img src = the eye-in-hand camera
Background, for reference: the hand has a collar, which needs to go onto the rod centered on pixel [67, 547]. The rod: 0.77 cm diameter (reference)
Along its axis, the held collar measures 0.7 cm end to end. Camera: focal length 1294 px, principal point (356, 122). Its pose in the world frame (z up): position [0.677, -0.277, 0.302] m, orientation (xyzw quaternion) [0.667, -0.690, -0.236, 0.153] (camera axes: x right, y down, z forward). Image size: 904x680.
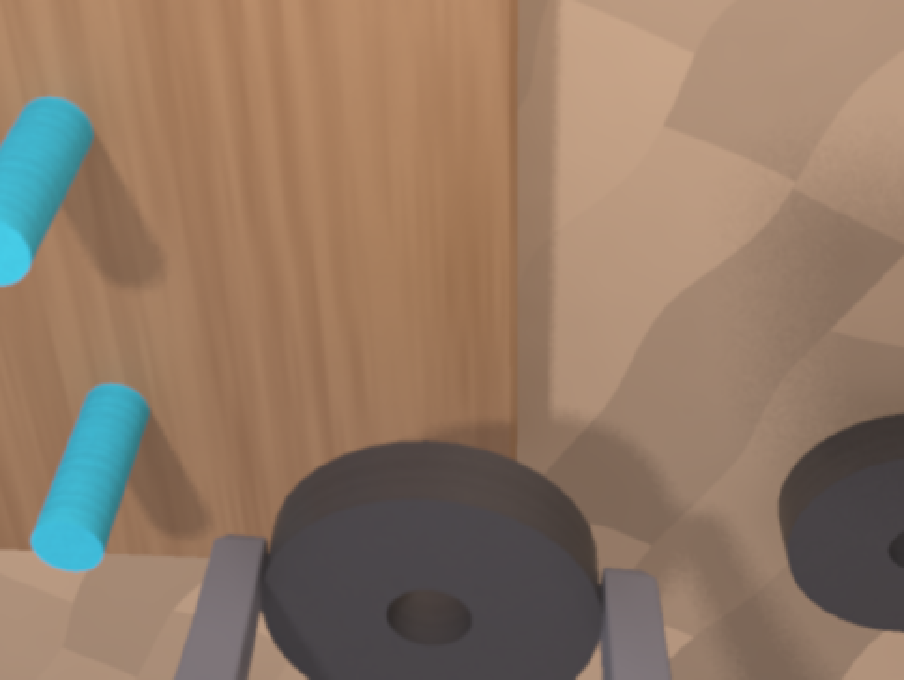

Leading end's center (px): (433, 555)
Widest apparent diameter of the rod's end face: 74 px
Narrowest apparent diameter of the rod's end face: 47 px
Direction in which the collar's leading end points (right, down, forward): [0.10, -0.53, 0.84]
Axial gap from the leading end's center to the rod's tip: 0.2 mm
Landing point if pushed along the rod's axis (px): (433, 553)

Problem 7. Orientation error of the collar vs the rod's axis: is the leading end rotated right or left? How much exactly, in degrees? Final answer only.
0 degrees

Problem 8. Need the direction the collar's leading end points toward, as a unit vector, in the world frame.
[0.00, 0.00, -1.00]

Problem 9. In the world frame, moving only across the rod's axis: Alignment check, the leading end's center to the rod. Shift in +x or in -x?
-x

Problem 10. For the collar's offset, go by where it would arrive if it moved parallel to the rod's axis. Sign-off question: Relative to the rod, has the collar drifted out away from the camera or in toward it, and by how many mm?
In toward the camera, 10.7 mm

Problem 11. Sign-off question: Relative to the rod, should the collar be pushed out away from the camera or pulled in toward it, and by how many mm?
Out away from the camera, 10.7 mm

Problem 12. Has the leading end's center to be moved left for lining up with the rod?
Yes

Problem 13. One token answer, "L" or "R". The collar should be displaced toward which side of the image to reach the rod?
L

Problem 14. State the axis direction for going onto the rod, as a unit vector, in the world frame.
[0.00, 0.00, -1.00]
